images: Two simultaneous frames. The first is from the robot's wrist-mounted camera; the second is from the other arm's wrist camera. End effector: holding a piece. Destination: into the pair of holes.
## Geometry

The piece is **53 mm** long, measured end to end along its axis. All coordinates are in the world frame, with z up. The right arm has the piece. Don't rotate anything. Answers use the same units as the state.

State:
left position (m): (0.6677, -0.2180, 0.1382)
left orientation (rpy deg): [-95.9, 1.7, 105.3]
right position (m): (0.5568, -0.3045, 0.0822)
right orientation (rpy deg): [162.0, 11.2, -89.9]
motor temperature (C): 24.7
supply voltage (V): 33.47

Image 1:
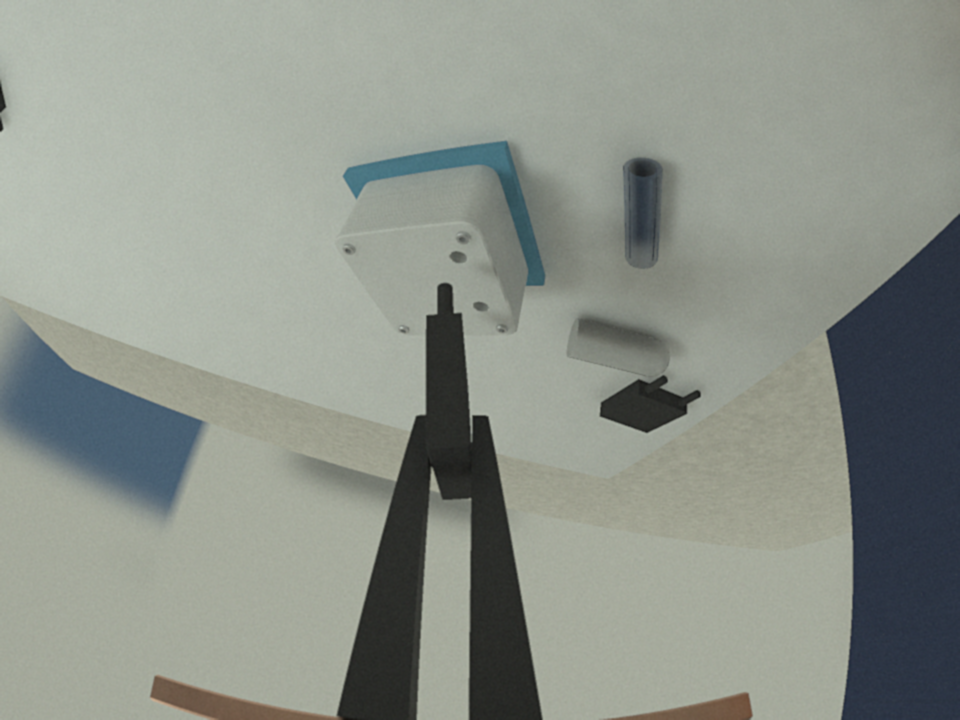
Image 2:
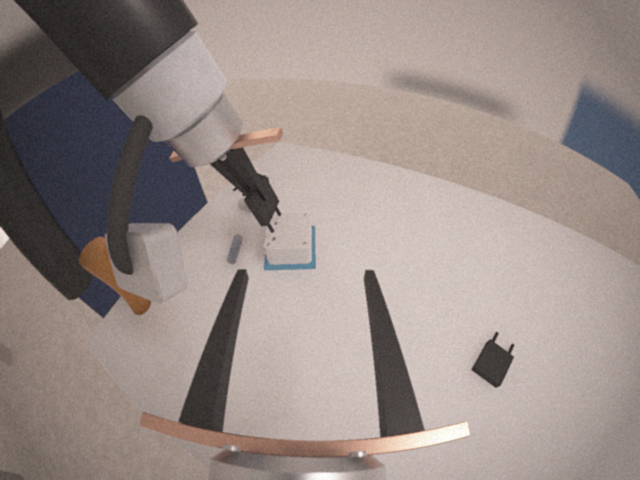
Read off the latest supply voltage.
33.47 V
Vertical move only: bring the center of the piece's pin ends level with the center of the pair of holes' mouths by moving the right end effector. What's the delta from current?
(0.0000, 0.0000, -0.0125)
